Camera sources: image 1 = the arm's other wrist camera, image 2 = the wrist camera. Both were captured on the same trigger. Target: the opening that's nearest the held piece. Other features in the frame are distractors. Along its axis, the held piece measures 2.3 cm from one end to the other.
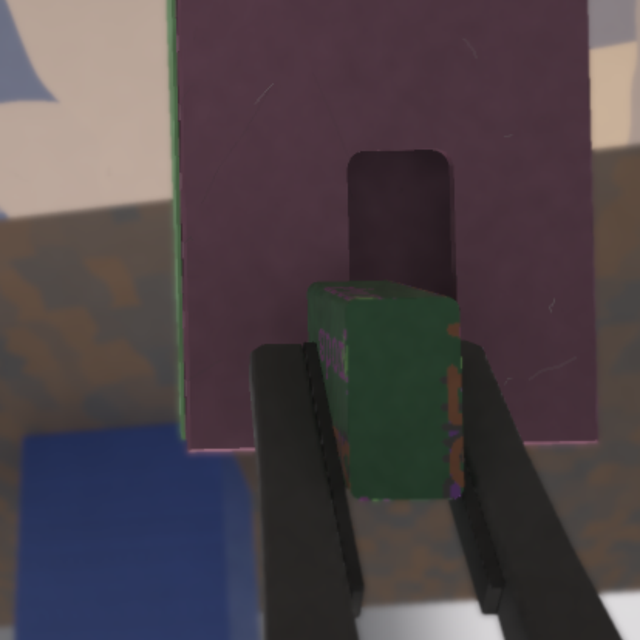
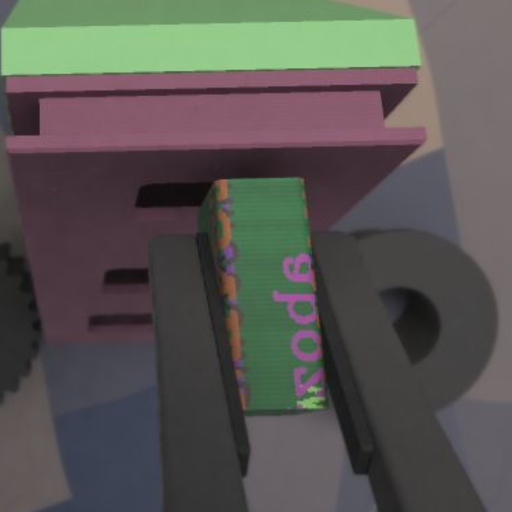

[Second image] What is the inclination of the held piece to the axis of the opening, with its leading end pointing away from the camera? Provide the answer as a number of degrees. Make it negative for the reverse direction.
0

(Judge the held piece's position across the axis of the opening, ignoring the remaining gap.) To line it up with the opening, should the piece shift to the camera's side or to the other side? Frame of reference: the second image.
the other side

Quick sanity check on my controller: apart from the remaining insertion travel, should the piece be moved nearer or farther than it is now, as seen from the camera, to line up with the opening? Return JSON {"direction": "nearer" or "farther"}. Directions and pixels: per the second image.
{"direction": "farther"}

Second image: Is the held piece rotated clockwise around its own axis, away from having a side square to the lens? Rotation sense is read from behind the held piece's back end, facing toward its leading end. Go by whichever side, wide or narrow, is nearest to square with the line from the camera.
Yes
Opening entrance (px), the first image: x=402, y=236
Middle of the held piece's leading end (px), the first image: x=354, y=361
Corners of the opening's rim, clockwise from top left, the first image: x=346, y=150, x=453, y=148, x=457, y=323, x=350, y=325
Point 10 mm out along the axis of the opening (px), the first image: x=425, y=239
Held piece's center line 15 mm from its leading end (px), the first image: x=384, y=383
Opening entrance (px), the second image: x=180, y=202
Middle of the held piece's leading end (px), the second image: x=246, y=198
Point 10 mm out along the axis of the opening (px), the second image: x=185, y=282
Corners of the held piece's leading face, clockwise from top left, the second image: x=215, y=179, x=305, y=176, x=274, y=214, x=195, y=216
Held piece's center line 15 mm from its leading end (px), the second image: x=259, y=334
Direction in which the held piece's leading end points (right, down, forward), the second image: [-0.02, -0.94, 0.34]
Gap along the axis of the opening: 2.9 mm
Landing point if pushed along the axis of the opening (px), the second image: x=244, y=173
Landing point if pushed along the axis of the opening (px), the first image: x=349, y=357
